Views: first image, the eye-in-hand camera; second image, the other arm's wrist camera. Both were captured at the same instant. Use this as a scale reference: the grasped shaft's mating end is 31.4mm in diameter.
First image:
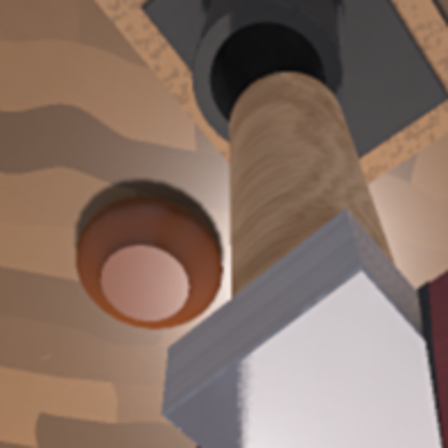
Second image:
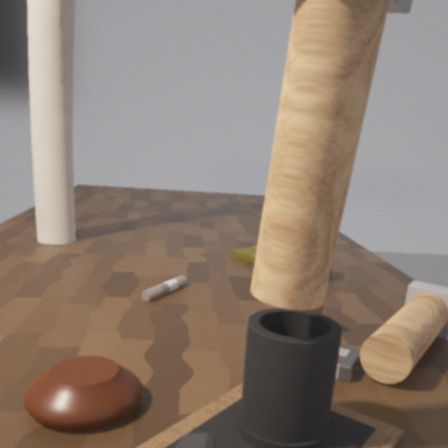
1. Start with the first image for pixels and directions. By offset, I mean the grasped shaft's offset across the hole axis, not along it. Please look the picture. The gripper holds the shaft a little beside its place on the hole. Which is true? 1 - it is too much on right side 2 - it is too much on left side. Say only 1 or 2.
1
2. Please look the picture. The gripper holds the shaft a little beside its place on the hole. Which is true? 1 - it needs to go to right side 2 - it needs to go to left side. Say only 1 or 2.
2
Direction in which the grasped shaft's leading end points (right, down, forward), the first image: [-0.07, -0.57, 0.82]
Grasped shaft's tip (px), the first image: x=287, y=131
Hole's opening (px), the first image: x=267, y=82
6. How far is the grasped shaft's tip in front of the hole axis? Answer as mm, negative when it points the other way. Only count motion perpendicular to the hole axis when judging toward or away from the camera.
-7.5
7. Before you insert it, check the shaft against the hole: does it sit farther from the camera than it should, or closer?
Farther
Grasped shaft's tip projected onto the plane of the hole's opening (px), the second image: x=283, y=329
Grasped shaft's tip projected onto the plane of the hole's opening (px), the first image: x=287, y=110
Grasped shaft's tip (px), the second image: x=287, y=295
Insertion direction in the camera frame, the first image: [0.00, -0.61, 0.79]
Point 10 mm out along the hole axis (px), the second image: x=297, y=302
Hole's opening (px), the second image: x=294, y=323
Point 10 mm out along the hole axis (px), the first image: x=266, y=95
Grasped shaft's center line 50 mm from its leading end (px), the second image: x=309, y=175
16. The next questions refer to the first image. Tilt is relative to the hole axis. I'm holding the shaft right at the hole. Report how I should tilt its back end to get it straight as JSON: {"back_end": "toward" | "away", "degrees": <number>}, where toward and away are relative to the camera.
{"back_end": "away", "degrees": 3}
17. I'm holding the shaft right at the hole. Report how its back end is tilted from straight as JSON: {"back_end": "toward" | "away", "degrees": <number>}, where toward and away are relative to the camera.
{"back_end": "toward", "degrees": 3}
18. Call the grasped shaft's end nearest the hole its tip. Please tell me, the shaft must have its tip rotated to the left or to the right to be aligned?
To the right.
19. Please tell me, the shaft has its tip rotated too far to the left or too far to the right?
Too far to the left.
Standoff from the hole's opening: 15.8 mm
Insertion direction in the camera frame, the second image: [-0.07, 0.94, 0.33]
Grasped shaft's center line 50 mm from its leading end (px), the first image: x=300, y=207
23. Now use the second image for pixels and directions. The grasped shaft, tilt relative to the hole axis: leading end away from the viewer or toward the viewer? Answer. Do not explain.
Away
